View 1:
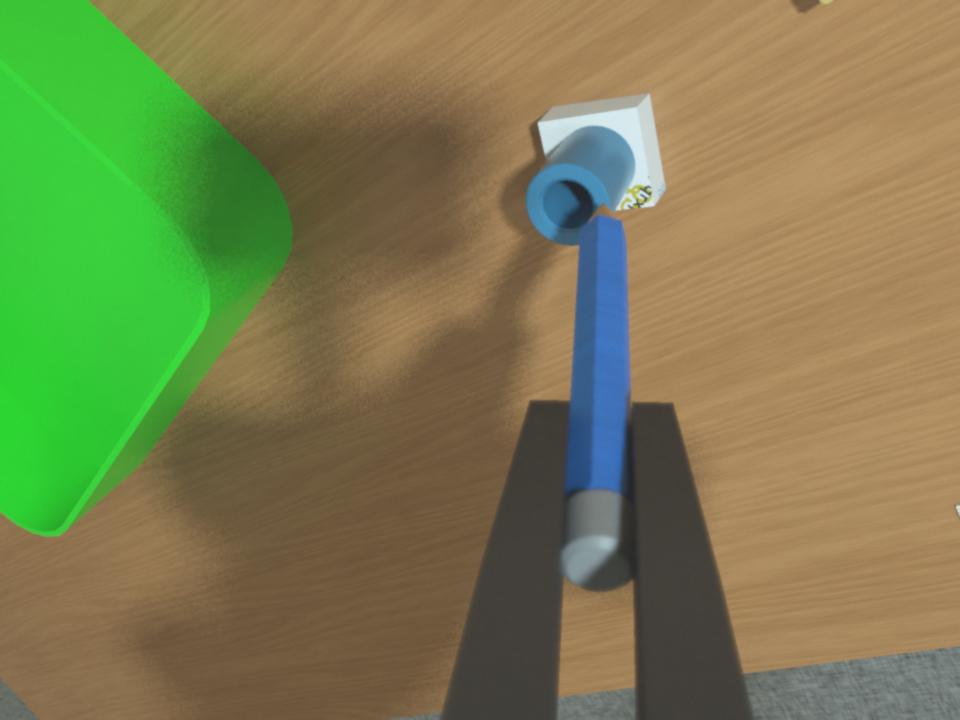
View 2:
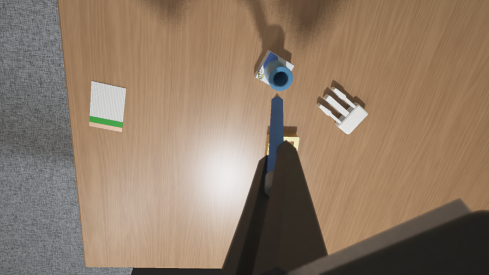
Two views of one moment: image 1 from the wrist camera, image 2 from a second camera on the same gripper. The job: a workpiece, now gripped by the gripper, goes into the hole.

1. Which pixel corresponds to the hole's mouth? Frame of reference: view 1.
(566, 206)
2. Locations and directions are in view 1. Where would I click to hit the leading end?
(603, 205)
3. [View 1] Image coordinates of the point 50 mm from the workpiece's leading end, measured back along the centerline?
(601, 331)
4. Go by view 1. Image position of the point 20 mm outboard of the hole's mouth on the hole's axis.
(541, 243)
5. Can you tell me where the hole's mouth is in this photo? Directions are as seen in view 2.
(281, 79)
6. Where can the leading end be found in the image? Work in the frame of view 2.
(277, 93)
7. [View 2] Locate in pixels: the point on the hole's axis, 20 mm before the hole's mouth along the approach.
(286, 85)
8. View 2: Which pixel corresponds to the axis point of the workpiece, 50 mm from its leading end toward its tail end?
(276, 127)
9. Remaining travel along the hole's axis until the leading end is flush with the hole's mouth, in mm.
6.5 mm
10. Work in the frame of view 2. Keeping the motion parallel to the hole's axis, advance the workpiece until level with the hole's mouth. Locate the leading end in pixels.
(275, 91)
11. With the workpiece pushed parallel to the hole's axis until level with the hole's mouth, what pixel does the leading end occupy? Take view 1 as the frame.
(610, 193)
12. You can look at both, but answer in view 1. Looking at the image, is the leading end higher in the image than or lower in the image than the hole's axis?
Higher
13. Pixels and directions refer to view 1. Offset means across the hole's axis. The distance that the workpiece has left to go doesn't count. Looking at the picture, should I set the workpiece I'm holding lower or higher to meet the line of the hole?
lower
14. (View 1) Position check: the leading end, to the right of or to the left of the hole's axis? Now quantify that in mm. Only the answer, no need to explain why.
Right, 9.7 mm
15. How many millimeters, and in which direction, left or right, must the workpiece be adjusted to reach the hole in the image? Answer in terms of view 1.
9.7 mm, left
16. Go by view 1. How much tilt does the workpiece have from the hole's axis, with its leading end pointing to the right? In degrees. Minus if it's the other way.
-13
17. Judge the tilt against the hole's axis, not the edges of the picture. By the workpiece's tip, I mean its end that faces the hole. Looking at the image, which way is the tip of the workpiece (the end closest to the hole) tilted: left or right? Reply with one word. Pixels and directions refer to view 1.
left
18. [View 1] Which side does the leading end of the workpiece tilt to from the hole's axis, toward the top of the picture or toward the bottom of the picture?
Up
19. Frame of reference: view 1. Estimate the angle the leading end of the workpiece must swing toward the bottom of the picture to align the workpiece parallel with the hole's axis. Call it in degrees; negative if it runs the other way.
2
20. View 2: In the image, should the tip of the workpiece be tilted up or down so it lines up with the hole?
down
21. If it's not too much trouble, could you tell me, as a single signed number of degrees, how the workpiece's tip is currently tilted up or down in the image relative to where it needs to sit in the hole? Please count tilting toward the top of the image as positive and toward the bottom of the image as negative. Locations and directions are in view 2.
+8°
